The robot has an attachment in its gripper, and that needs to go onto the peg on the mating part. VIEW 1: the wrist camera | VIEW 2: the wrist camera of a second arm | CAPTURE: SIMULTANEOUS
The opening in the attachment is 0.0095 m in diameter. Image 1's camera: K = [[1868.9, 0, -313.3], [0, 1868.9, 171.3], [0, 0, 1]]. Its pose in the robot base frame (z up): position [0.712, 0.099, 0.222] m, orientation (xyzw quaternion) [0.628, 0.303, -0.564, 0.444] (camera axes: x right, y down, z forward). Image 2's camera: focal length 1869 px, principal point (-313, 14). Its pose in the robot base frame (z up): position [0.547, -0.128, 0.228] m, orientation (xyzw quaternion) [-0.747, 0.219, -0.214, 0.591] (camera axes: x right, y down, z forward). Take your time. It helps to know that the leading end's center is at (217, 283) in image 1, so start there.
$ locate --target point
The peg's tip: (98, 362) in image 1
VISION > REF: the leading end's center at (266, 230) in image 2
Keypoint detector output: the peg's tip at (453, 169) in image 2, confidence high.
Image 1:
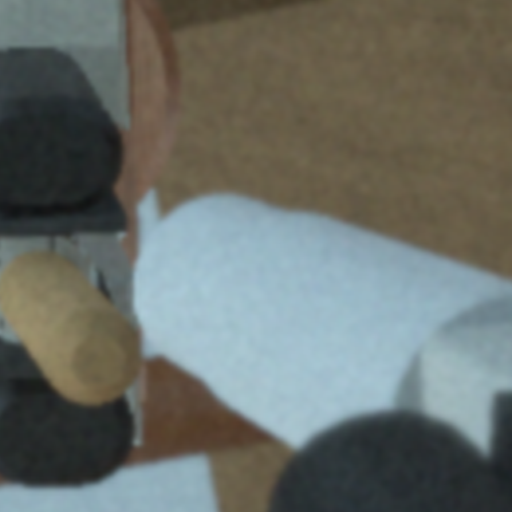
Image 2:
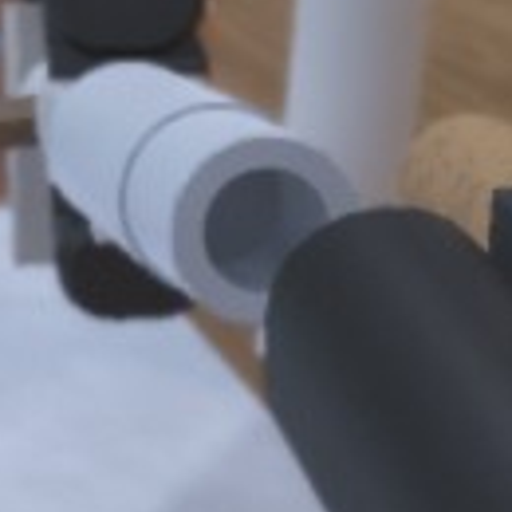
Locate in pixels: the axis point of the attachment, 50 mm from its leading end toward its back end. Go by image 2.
(110, 132)

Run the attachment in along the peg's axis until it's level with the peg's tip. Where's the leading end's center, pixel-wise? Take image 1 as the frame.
(180, 254)

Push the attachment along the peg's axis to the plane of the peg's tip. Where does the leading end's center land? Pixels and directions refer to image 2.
(318, 285)

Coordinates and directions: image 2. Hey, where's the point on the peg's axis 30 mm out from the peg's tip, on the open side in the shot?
(307, 62)

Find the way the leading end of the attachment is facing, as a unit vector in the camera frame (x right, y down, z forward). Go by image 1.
[-0.13, -0.14, 0.98]

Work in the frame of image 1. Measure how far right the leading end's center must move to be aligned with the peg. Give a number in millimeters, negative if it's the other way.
-6.9

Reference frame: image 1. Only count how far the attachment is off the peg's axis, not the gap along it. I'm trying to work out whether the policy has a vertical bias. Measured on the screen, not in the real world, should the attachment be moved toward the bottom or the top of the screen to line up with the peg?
Bottom

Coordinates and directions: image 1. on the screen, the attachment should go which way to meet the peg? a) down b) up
a

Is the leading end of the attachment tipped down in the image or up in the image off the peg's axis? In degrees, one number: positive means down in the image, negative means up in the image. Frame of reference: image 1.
1

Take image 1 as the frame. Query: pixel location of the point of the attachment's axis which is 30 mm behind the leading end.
(406, 373)

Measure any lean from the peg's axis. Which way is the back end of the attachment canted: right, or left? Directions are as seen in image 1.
It's canted right.

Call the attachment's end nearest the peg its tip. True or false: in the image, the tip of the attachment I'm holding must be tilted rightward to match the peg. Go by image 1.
True

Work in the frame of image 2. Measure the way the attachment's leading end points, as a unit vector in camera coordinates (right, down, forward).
[0.00, 0.08, -1.00]

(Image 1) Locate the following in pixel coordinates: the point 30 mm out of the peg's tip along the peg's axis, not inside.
(189, 471)
